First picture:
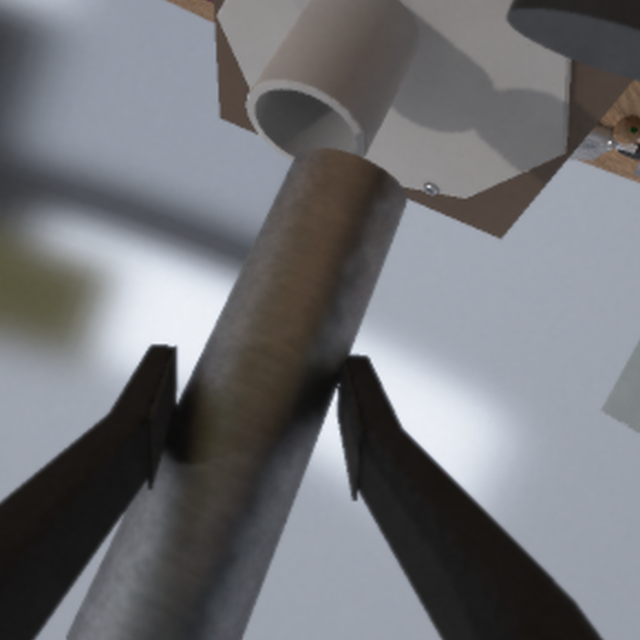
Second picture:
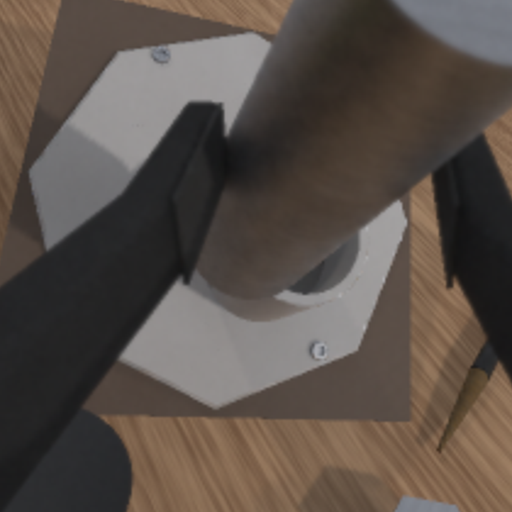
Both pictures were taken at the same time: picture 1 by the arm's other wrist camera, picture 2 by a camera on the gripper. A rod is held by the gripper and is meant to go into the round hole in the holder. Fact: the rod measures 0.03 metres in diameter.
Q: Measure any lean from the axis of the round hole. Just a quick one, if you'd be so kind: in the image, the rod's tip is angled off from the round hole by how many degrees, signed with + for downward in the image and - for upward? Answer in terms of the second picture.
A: +4°
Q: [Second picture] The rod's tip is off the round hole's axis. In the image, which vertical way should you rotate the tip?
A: Up
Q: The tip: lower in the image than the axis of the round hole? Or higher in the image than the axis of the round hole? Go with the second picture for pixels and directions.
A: Lower
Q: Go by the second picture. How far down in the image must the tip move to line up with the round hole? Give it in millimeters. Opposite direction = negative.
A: -4.1
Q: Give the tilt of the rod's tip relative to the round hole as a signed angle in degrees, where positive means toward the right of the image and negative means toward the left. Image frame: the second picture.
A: +3°
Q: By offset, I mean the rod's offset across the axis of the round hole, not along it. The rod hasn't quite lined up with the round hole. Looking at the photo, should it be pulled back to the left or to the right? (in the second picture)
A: It should be pulled back to the right.
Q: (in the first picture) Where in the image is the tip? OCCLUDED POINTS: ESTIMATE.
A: [348, 184]
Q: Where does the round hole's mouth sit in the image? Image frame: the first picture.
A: [304, 129]
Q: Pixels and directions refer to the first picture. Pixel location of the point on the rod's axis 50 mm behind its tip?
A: [268, 371]
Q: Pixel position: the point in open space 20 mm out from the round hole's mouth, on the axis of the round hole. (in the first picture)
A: [271, 186]
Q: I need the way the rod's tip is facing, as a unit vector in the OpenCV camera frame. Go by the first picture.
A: [0.40, -0.83, 0.39]
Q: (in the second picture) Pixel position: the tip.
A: [251, 233]
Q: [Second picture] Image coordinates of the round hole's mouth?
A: [306, 234]
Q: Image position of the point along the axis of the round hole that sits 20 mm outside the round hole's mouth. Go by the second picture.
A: [334, 217]
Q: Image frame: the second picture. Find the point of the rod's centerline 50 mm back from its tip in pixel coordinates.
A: [316, 152]
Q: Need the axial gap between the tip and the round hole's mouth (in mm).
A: 13.0 mm
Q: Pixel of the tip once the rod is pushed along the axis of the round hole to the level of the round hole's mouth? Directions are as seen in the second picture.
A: [237, 244]
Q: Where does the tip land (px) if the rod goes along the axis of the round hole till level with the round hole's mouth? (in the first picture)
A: [368, 145]
